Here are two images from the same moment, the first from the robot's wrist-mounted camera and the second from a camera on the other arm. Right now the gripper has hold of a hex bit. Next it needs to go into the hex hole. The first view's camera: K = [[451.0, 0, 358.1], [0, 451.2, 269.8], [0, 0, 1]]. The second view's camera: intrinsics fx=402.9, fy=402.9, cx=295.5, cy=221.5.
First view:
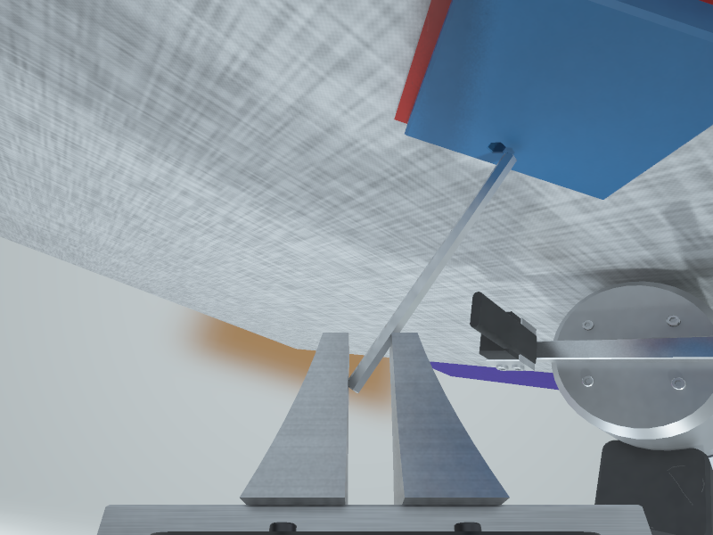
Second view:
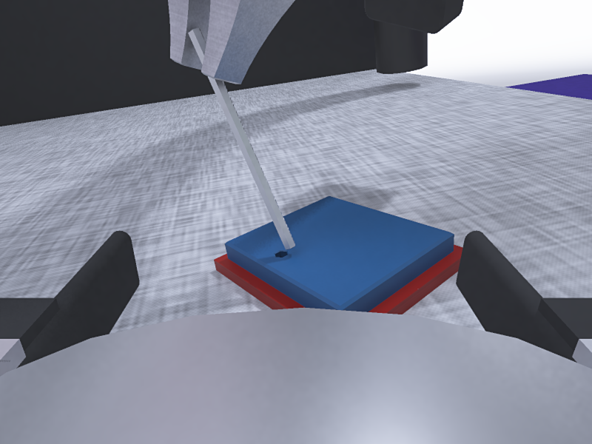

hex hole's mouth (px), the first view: (496, 148)
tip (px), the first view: (510, 157)
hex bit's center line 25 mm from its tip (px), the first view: (467, 220)
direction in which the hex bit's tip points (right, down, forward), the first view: [0.58, -0.79, 0.20]
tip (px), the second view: (290, 247)
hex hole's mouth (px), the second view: (281, 253)
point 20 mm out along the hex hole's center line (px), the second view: (273, 207)
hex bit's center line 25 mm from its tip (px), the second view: (264, 188)
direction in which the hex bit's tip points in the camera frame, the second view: [0.39, 0.89, 0.22]
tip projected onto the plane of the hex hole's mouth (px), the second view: (291, 254)
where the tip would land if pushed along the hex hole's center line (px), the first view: (512, 148)
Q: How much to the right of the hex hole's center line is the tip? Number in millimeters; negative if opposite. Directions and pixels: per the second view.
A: 4.1
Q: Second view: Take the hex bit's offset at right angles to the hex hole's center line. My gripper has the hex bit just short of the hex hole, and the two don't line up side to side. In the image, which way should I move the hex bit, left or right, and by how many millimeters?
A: Left, 4.1 mm
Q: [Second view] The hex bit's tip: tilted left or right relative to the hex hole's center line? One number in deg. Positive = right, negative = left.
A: 15
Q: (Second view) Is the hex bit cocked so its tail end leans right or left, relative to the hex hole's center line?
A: left
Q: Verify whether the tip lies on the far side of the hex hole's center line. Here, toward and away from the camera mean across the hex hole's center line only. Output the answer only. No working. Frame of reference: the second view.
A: no
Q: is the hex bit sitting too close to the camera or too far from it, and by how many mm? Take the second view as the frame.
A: too close to the camera, 2.2 mm
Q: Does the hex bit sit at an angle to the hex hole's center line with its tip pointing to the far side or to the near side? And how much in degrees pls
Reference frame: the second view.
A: near side, 12 deg
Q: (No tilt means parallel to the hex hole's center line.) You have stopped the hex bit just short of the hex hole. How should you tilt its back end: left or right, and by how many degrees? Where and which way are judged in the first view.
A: Right, 19°
